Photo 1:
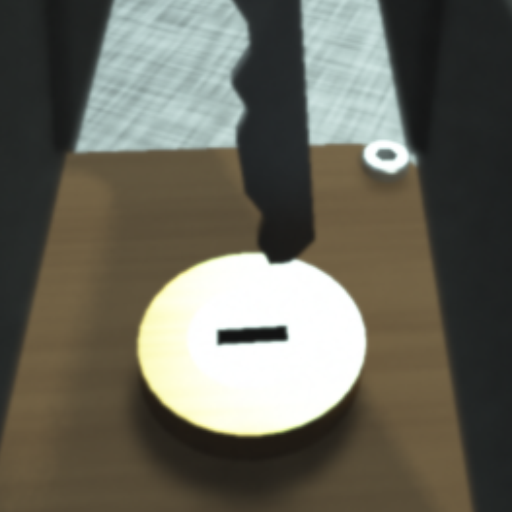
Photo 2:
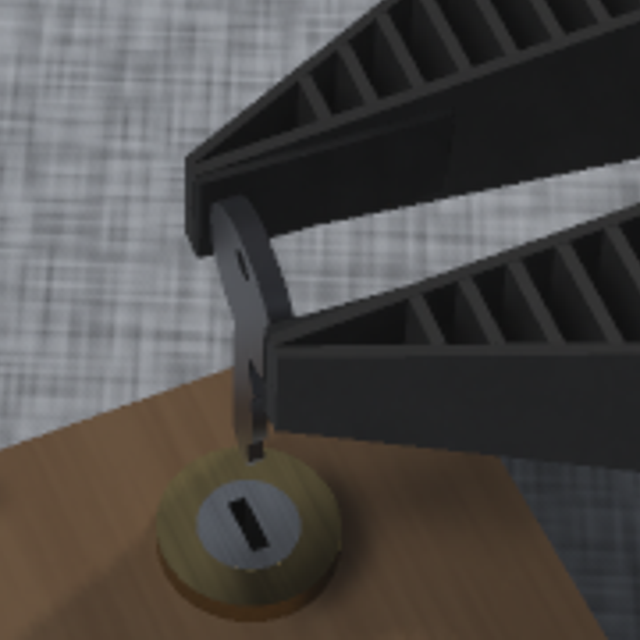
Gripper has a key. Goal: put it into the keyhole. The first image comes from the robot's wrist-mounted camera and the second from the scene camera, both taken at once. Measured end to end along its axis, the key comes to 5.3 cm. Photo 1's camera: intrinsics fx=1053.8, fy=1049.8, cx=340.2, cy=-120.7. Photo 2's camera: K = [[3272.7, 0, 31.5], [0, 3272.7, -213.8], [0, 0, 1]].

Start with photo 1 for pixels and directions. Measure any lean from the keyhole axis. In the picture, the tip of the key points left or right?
right
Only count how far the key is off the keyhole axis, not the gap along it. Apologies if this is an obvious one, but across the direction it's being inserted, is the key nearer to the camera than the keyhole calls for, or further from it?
nearer
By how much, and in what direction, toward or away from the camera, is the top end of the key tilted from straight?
2° away from the camera
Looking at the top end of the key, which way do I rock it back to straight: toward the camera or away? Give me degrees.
Toward the camera, 2°
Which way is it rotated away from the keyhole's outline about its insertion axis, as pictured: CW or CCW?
CW
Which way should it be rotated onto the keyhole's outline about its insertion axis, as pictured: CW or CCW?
CCW
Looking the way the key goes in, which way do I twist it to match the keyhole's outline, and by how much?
Counterclockwise, 4°
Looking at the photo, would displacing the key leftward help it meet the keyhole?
Yes
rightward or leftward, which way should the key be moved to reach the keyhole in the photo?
leftward
